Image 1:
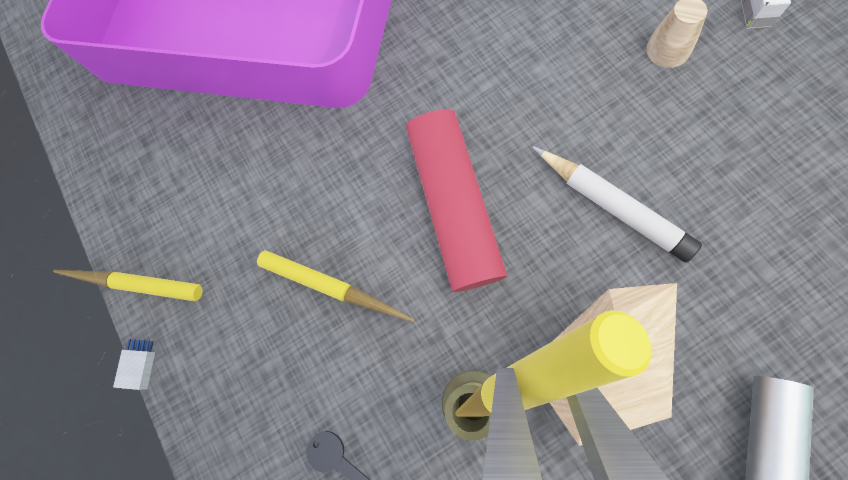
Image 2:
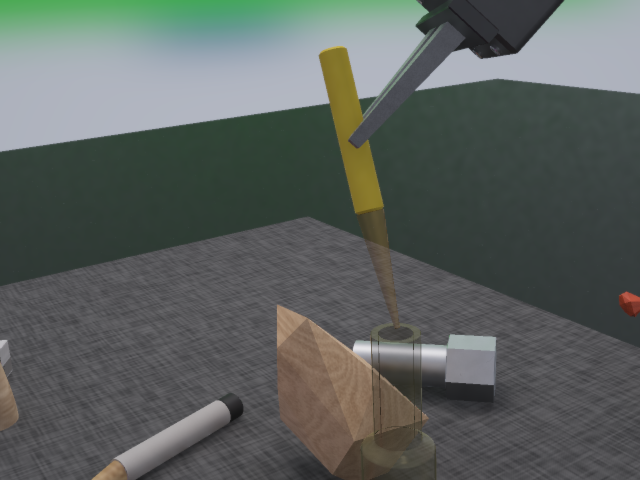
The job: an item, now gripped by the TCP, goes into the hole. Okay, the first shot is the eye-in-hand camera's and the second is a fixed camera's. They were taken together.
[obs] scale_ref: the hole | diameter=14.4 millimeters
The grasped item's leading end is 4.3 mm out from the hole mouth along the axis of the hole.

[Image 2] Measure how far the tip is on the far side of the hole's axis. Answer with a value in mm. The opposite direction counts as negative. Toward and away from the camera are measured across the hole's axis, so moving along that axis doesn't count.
-5
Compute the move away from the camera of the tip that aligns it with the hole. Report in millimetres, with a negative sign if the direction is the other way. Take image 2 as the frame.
5
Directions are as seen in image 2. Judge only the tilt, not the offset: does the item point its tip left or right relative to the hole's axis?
Right
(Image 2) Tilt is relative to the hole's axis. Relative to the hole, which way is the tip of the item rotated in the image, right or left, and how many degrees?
Right, 12 degrees
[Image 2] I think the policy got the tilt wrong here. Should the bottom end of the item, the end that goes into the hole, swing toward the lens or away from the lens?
away
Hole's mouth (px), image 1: (470, 412)
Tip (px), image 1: (458, 413)
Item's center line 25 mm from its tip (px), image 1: (477, 405)
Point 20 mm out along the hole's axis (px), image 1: (469, 416)
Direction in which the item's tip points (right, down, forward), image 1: [-0.19, 0.44, 0.88]
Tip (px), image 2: (397, 328)
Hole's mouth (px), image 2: (395, 333)
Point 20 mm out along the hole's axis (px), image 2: (394, 286)
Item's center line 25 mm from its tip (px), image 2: (382, 266)
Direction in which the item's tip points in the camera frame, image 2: [0.23, 0.97, 0.00]
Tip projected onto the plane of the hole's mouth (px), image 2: (397, 337)
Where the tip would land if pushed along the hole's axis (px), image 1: (458, 412)
